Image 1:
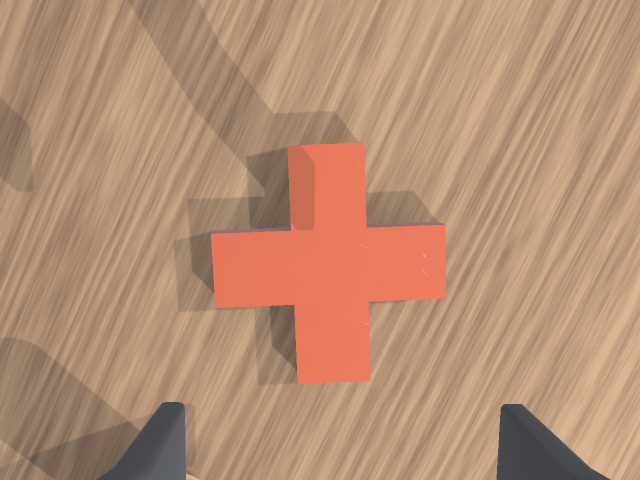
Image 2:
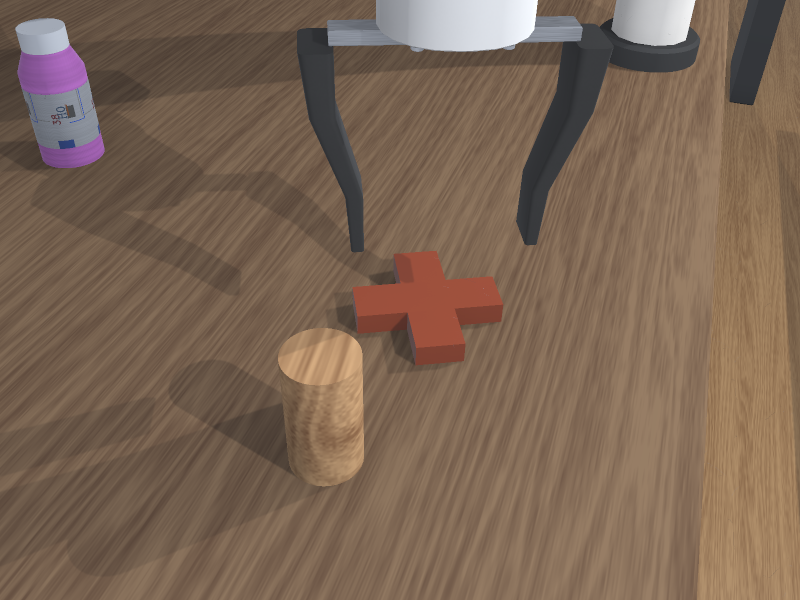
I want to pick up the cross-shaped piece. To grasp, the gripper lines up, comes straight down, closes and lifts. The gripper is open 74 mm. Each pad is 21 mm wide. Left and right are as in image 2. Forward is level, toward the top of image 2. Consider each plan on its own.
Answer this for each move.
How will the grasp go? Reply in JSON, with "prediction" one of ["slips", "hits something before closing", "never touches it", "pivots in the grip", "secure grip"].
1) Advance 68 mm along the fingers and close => {"prediction": "secure grip"}
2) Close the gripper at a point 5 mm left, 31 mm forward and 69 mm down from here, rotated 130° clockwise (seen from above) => {"prediction": "secure grip"}
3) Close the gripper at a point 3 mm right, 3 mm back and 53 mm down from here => {"prediction": "never touches it"}
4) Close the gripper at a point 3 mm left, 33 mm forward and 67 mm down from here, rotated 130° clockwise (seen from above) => {"prediction": "secure grip"}
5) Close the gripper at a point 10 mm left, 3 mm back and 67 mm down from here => {"prediction": "secure grip"}
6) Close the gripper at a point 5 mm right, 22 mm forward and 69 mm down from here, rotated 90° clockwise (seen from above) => {"prediction": "hits something before closing"}
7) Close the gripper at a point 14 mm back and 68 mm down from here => {"prediction": "secure grip"}
